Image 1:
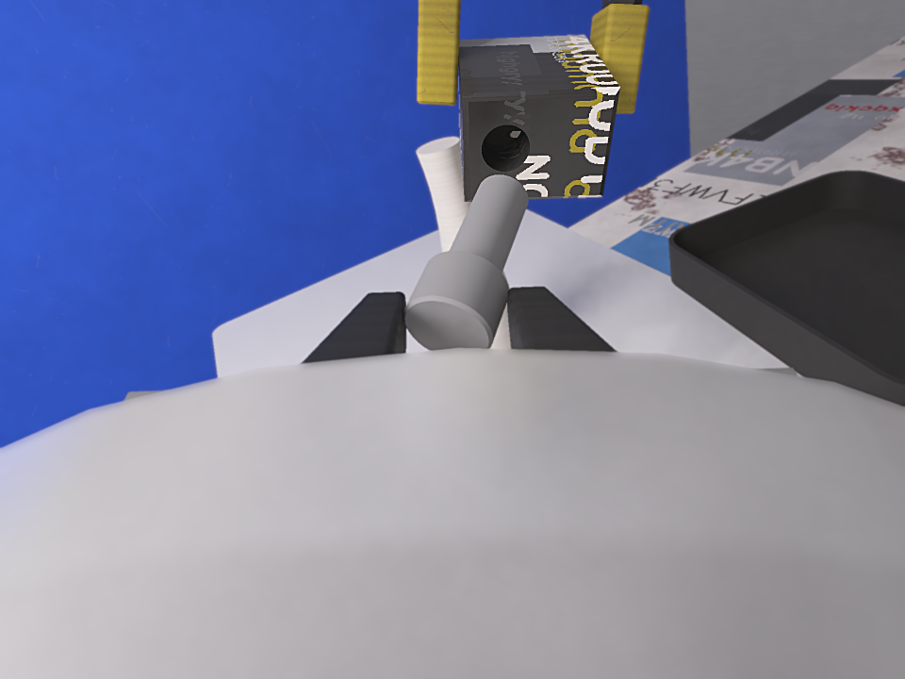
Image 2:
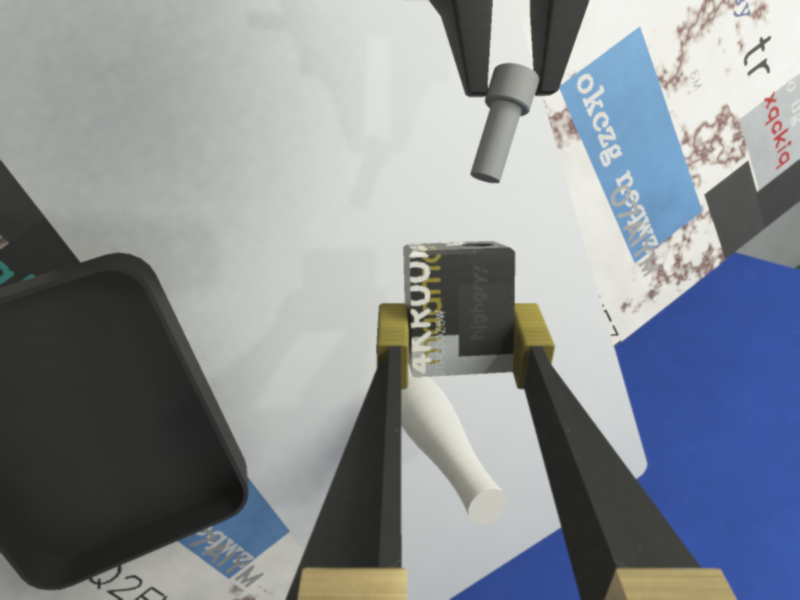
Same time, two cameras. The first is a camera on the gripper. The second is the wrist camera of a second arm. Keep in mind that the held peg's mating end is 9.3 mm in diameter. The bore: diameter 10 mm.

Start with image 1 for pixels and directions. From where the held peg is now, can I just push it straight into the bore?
No. Tilt the held peg's rear end 21° right and 5° closer to the camera, pivoting on its leading end. Move the held peg 2.2 mm right. Then slide it straight in.
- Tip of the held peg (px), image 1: [503, 197]
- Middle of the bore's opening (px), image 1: [505, 148]
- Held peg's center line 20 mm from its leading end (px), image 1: [470, 273]
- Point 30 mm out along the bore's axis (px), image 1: [521, 225]
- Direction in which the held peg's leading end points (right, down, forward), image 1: [0.30, -0.75, 0.58]
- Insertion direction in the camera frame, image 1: [-0.02, -0.67, 0.74]
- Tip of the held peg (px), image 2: [484, 178]
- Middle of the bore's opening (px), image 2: [477, 244]
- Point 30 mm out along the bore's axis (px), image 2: [477, 143]
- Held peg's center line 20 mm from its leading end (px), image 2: [504, 113]
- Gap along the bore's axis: 19.9 mm
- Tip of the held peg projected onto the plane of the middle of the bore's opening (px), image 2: [484, 244]
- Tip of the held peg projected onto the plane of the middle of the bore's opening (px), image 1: [494, 149]
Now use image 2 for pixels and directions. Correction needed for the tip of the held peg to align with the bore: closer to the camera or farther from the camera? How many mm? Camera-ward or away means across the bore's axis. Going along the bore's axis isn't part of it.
0.6 mm closer
